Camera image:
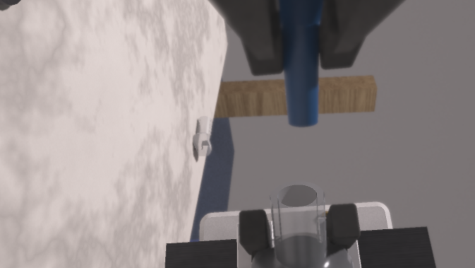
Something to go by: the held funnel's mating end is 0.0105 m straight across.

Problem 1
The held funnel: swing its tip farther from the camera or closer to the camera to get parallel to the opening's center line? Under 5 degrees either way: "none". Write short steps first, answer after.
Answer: If it were straight, the held funnel would be seen about 67° from end-on
It's seen about 70° from end-on
Its tail end leans 70 - 67 = 3° farther from the camera, so its tip points closer to the camera
Answer: none
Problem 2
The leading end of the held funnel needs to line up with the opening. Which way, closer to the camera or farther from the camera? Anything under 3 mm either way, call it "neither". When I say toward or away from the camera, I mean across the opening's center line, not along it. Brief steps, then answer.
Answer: Tip at (303, 121), opening at (297, 195)
Gap along the axis ≈ 23.5 mm
Pushed straight in, it lands at (306, 193)
Its miss has a component of 1.0 px farther from the camera
Scale that way ≈ 1.84 px/mm
Offset = 1.0 / 1.84 = 0.5 mm
Answer: neither
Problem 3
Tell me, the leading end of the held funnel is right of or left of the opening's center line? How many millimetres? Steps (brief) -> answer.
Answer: Tip at (303, 121), opening at (297, 195)
Gap along the axis ≈ 23.5 mm
Pushed straight in, it lands at (306, 193)
Its miss has a component of 9.8 px right
Scale that way ≈ 3.32 px/mm
Offset = 9.8 / 3.32 = 3.0 mm
Answer: 3.0 mm right
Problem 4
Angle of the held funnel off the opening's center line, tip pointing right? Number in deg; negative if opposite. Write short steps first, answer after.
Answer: Tip at (303, 121)
30 mm back along its center line: (298, 13)
If it were straight, that would be at (297, 14)
The difference has a component of 1.7 px right
At about 3.86 px/mm, that's 1.7 / 3.86 = 0.4 mm
Its tail end leans asin(0.4 / 30) = 1° that way, so its tip points left
Answer: -1
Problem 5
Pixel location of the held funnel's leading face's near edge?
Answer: (303, 127)
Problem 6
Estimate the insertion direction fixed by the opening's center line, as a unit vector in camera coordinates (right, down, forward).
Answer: [0.08, 0.94, 0.33]
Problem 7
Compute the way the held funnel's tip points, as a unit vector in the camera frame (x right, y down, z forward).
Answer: [0.06, 0.96, 0.29]
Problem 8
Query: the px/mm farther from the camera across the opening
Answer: 1.8
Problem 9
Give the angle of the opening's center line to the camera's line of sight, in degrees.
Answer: 57
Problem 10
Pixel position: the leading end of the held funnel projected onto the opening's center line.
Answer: (292, 123)
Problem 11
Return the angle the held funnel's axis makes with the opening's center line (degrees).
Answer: 3
